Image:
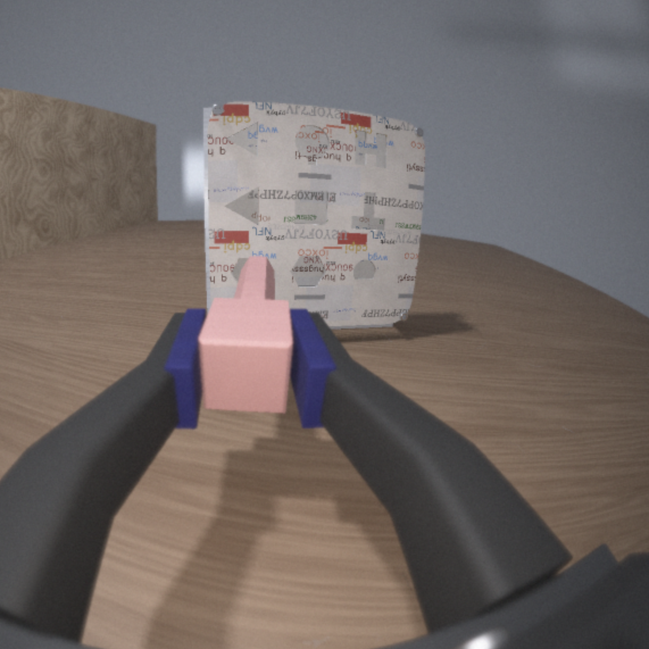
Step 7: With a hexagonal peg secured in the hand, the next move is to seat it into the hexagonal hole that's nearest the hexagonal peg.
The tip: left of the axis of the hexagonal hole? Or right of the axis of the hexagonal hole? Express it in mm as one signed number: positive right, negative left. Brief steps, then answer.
Tip at (257, 270), hexagonal hole at (247, 272)
Gap along the axis ≈ 23.7 mm
Pushed straight in, it lands at (252, 261)
Its miss has a component of 5.2 px right
Scale that way ≈ 1.72 px/mm
Offset = 5.2 / 1.72 = 3.0 mm
Answer: +3.0
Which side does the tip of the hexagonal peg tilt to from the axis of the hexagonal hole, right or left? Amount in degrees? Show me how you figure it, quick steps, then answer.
Tip at (257, 270)
50 mm back along its center line: (252, 312)
If it were straight, that would be at (276, 300)
The difference has a component of 22.6 px left
At about 2.65 px/mm, that's 22.6 / 2.65 = 8.5 mm
Its back end leans asin(8.5 / 50) = 10° that way, so its tip points right
Answer: right, 10°
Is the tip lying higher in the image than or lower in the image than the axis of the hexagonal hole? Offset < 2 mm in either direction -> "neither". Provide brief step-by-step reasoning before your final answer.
Tip at (257, 270), hexagonal hole at (247, 272)
Gap along the axis ≈ 23.7 mm
Pushed straight in, it lands at (252, 261)
Its miss has a component of 11.0 px up in the image
Scale that way ≈ 1.68 px/mm
Offset = 11.0 / 1.68 = 6.5 mm
Answer: higher
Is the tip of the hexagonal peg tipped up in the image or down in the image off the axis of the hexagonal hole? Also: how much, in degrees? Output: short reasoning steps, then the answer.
Tip at (257, 270)
50 mm back along its center line: (252, 312)
If it were straight, that would be at (276, 300)
The difference has a component of 12.3 px down in the image
At about 2.54 px/mm, that's 12.3 / 2.54 = 4.8 mm
Its back end leans asin(4.8 / 50) = 6° that way, so its tip points up in the image
Answer: up, 6°
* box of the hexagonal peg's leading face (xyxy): [242, 256, 273, 283]
